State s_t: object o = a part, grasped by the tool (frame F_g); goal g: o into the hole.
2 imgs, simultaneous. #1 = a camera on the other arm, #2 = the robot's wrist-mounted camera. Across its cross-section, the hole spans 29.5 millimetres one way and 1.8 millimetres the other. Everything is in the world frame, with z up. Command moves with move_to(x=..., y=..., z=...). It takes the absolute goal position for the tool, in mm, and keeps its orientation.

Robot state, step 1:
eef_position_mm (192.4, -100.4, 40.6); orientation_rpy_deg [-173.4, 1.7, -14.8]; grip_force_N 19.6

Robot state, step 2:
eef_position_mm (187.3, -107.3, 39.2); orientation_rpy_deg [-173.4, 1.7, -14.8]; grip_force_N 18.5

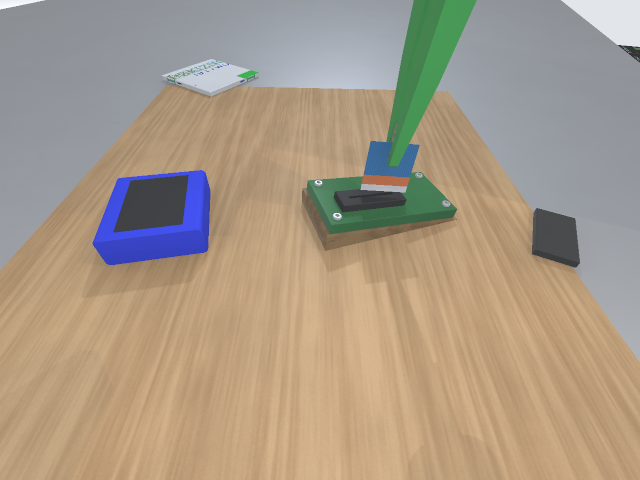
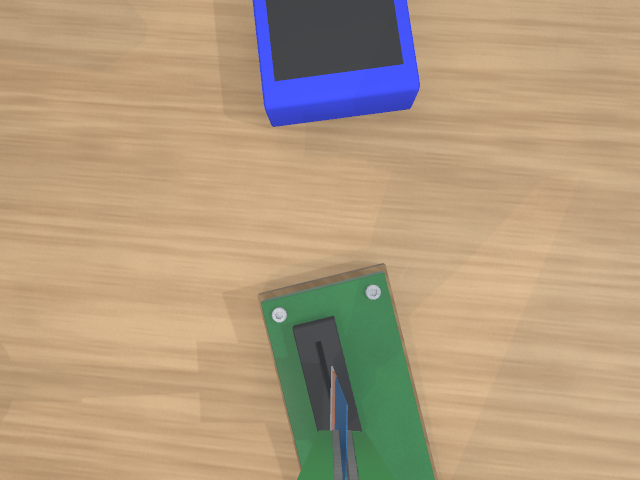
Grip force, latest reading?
18.5 N
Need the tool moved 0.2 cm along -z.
move_to(x=187.3, y=-107.3, z=37.2)
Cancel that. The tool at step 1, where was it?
(192.4, -100.4, 40.6)
